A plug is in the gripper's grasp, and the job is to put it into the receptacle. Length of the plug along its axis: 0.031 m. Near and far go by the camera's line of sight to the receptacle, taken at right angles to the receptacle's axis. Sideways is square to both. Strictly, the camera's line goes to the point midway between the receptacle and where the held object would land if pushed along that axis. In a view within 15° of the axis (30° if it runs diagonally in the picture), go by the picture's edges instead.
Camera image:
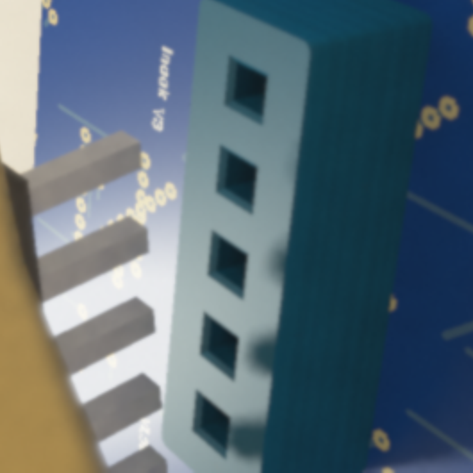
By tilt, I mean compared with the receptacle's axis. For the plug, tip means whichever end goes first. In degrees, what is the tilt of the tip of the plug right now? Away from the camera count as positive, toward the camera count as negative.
-6°

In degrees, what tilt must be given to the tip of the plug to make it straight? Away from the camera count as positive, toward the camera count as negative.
+6°

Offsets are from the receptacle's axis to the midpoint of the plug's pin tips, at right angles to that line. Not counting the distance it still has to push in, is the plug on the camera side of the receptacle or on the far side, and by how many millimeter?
On the far side, 4 mm.

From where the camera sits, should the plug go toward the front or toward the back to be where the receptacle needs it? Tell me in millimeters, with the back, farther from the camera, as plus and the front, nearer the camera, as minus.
-4 mm

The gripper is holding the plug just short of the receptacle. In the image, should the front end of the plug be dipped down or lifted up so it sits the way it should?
down

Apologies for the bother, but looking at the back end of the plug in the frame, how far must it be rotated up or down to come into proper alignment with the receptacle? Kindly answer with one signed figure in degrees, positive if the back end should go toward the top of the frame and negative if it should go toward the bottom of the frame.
+7°

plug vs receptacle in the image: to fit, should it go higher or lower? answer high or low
high

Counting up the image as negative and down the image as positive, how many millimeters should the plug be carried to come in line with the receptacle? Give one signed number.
-2 mm

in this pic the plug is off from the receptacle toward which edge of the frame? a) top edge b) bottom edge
b
